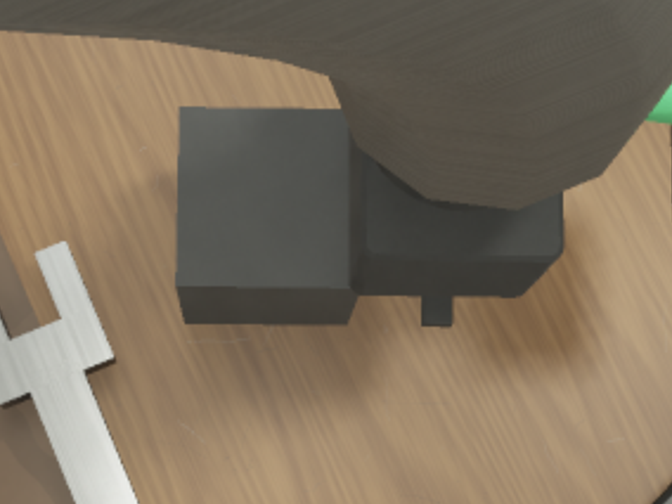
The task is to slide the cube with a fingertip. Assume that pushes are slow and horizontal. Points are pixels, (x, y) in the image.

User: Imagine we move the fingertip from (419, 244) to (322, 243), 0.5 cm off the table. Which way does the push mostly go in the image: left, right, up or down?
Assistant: left

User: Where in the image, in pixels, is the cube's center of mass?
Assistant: (268, 222)

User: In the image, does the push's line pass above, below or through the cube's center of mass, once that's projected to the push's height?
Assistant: Through it

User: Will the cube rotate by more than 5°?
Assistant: No.
